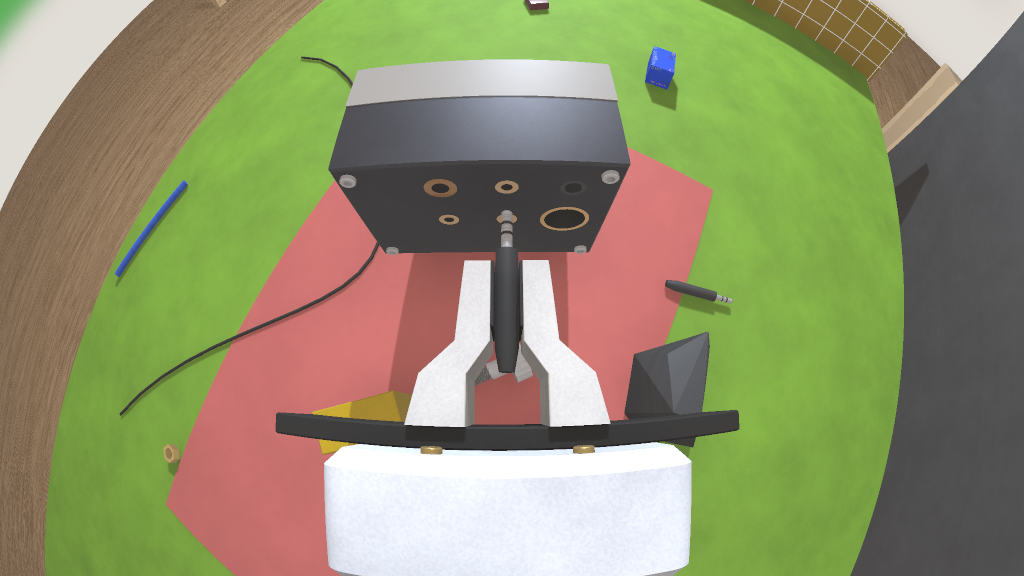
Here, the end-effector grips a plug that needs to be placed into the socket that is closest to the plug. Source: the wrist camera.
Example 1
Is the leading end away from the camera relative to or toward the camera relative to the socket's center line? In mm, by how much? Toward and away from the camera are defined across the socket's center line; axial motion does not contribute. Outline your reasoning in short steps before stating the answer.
Leading end at [506, 211], socket at [506, 187]
Gap along the axis ≈ 8.9 mm
Pushed straight in, it lands at [506, 188]
Its miss has a component of 1.5 px away from the camera
Scale that way ≈ 1.64 px/mm
Offset = 1.5 / 1.64 = 0.9 mm
Answer: 0.9 mm away
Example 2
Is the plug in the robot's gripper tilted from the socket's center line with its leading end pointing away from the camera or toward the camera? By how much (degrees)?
0°
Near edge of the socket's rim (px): [506, 183]
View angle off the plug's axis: 60°
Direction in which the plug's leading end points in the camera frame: [0.00, -0.95, 0.32]
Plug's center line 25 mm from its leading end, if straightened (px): [507, 285]
